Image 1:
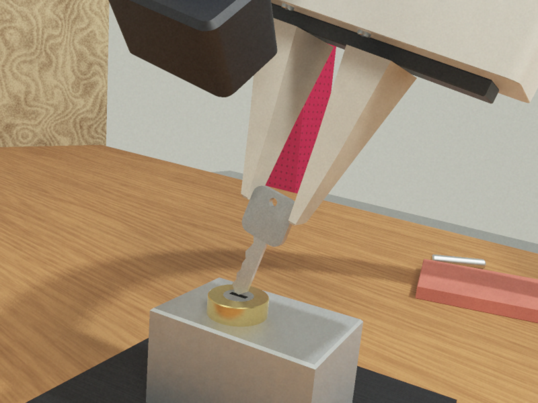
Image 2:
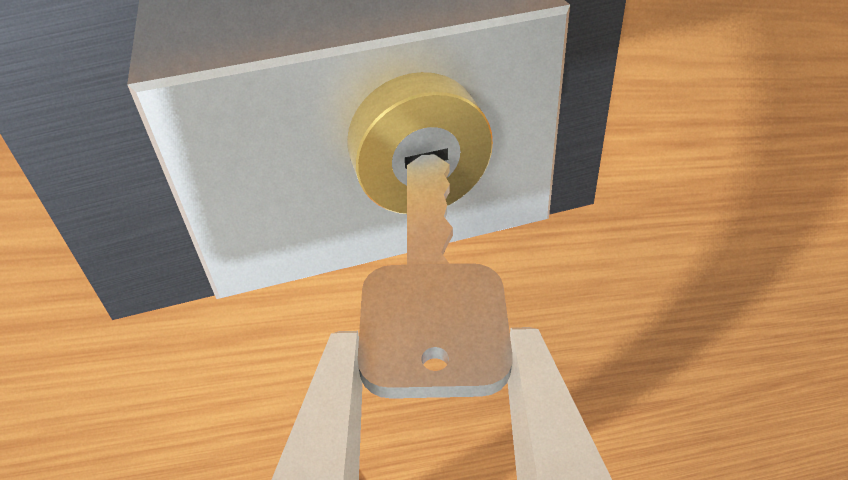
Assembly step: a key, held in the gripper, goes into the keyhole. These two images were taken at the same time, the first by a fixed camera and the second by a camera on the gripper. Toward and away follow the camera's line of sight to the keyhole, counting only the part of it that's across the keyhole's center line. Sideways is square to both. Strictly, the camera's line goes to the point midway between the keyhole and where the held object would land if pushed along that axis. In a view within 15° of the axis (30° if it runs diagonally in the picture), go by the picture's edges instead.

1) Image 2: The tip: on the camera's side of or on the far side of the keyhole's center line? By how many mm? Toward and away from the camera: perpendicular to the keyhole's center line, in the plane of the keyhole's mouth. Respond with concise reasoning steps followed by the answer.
Image 2: tip at (428, 158), keyhole at (426, 158)
Image 1: tip at (237, 292), keyhole at (238, 295)
Let g be the gap along the axis, d the offset away from image 2's camera, and s the offset to the right in image 2
s ≈ 0.3 mm
In image 2 it looks 0.2 mm out along the axis: 0.6 g + 0.8 d = 0.2
In image 1 it looks 1.1 mm out along the axis: 0.92 g + 0.37 d + 0.07 s = 1.1
Solving: g = 1.5 mm, d = -0.9 mm
=> 0.9 mm to the camera's side
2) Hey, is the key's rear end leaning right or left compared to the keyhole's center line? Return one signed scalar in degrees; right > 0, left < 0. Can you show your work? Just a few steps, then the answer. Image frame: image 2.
Tip at (428, 158)
50 mm back along its center line: (435, 384)
If it were straight, that would be at (530, 351)
The difference has a component of 99.9 px left
At about 7.04 px/mm, that's 99.9 / 7.04 = 14.2 mm
Its rear end leans asin(14.2 / 50) = 16° that way, so its tip points right
=> -16
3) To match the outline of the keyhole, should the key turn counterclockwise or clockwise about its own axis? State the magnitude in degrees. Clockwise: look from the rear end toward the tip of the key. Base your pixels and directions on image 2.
2 deg counterclockwise
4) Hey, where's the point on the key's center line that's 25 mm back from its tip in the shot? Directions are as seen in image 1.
(257, 245)
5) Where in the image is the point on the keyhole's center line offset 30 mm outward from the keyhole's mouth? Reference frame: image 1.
(243, 233)
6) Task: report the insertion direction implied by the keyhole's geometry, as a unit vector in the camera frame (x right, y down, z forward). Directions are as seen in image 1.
[-0.09, 0.97, 0.21]
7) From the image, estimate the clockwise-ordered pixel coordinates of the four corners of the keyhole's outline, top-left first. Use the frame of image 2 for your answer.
(404, 157), (447, 147), (448, 159), (405, 169)
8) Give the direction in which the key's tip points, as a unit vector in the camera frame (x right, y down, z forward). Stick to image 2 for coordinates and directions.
[-0.02, -0.74, 0.68]
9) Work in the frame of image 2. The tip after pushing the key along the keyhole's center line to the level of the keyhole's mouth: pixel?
(426, 154)
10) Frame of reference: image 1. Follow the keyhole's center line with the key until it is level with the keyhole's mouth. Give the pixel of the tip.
(237, 295)
